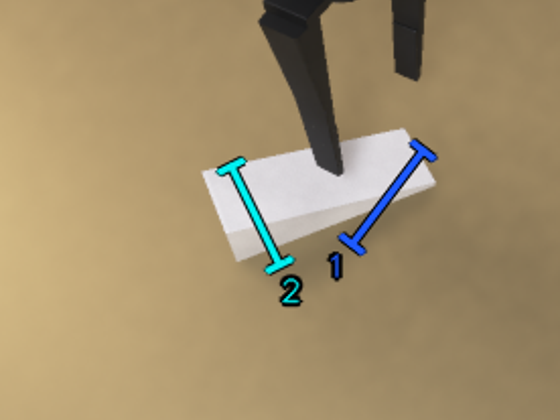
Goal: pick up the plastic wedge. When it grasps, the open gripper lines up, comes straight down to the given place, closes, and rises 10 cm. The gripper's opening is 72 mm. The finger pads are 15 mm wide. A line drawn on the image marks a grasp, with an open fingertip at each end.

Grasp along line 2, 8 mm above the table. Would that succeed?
Yes
